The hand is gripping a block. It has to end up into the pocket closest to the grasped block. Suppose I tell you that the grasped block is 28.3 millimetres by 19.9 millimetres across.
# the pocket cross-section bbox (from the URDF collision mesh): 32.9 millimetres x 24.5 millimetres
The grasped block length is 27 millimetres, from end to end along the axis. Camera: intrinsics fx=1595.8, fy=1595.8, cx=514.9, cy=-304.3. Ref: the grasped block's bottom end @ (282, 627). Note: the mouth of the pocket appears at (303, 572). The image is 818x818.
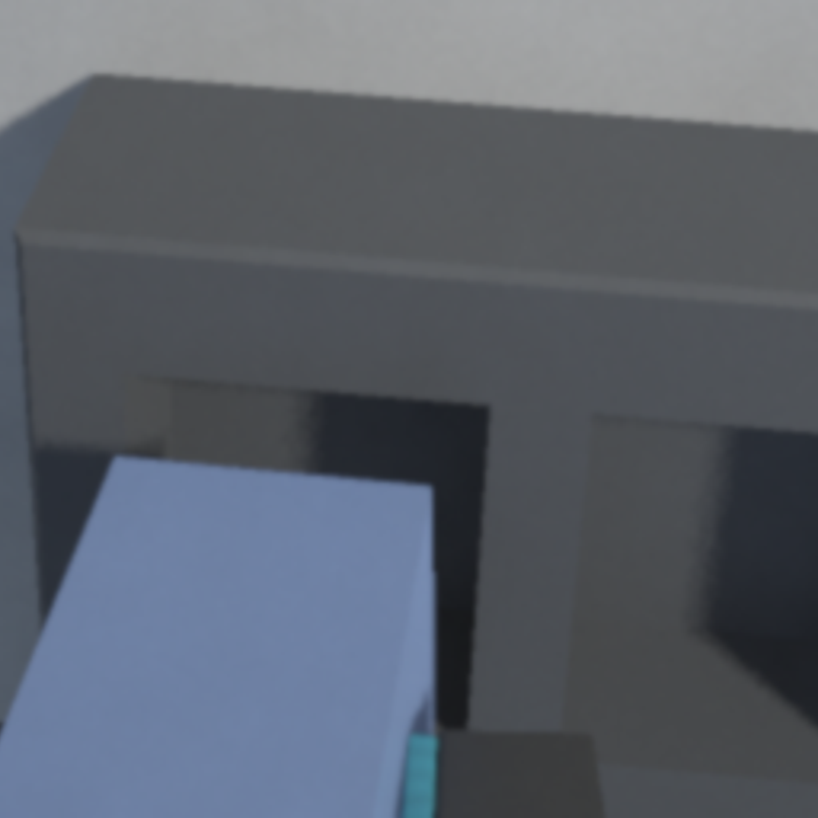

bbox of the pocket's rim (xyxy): [123, 374, 491, 752]
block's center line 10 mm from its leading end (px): (243, 778)
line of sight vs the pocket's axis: 50°
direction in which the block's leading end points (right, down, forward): [0.10, -0.36, 0.93]
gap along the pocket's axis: 6.8 mm
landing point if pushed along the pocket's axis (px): (301, 538)
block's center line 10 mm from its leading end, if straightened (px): (251, 778)
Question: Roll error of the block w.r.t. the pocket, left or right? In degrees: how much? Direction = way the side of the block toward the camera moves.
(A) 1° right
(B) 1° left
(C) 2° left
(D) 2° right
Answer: C
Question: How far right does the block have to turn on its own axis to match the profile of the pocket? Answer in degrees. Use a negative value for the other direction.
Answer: +2
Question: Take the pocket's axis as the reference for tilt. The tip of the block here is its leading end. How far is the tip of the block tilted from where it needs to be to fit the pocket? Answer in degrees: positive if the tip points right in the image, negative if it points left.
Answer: +3°
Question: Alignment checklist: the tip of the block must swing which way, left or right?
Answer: left
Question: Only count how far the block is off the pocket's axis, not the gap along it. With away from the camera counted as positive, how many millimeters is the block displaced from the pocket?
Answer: -3.1 mm
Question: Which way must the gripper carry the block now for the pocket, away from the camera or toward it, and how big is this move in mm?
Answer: Away from the camera, 3.1 mm.
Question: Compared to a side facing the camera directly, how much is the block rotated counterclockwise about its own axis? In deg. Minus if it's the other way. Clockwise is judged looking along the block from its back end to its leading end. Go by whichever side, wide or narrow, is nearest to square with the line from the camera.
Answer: +12
